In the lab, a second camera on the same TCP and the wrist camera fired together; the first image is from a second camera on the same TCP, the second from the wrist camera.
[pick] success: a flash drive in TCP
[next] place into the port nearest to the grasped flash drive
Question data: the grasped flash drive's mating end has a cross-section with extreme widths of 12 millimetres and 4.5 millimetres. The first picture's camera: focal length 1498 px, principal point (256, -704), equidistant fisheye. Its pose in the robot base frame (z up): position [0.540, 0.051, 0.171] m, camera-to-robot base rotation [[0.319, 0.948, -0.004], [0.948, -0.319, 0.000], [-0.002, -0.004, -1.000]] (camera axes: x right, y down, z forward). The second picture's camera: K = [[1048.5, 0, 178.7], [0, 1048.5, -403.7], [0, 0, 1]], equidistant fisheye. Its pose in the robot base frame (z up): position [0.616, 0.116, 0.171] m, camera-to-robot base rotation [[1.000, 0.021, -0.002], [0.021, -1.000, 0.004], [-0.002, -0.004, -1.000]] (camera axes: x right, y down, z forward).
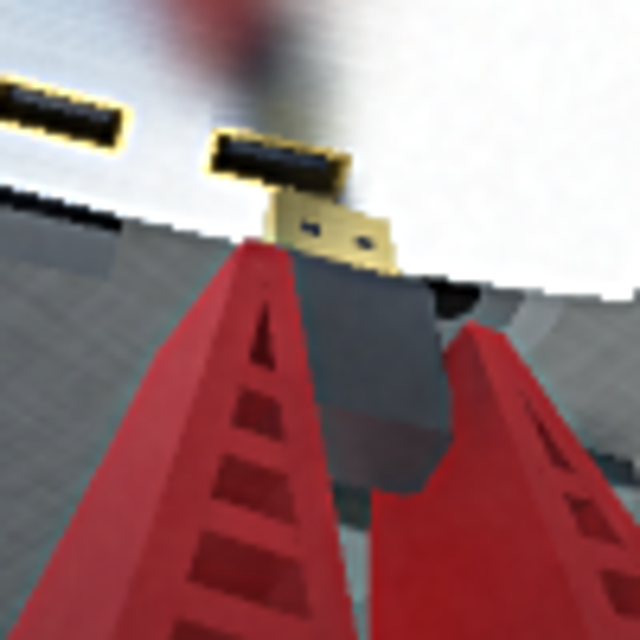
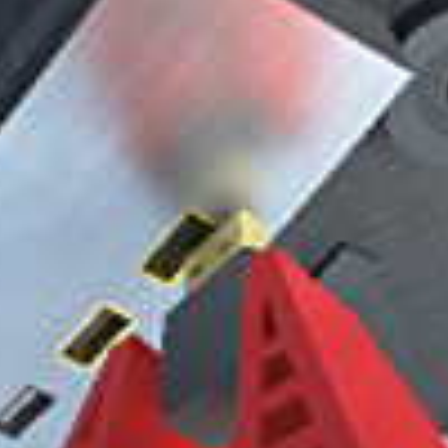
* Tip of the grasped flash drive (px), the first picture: (325, 219)
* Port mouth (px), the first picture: (275, 165)
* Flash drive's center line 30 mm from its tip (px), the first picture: (339, 425)
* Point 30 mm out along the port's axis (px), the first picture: (279, 362)
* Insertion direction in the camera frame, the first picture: [0.00, 0.00, 1.00]
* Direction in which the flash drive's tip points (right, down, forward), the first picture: [0.00, 0.00, 1.00]
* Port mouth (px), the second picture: (178, 248)
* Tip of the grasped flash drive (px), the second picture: (223, 243)
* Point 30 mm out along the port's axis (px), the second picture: (177, 389)
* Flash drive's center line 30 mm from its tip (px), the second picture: (233, 387)
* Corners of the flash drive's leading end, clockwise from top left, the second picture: (181, 261), (240, 207), (266, 224), (206, 277)
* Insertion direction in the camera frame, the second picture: [0.00, 0.00, 1.00]
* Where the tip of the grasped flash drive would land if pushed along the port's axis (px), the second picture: (222, 233)
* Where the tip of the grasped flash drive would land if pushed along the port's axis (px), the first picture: (324, 204)
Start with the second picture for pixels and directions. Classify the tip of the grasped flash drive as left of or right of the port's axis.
Right
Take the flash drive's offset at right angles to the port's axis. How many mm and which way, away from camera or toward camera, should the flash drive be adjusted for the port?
2.5 mm away from the camera.
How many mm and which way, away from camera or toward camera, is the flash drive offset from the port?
2.5 mm toward the camera.
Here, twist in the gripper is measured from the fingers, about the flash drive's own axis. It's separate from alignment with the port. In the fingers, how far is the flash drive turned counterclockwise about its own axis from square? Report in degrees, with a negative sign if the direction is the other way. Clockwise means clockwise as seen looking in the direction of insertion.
+9
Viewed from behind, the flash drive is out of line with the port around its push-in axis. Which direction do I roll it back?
Counterclockwise
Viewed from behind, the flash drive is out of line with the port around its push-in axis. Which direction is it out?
Clockwise
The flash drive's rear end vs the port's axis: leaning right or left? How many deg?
0°
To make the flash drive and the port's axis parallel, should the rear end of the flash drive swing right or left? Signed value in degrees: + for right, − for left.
0
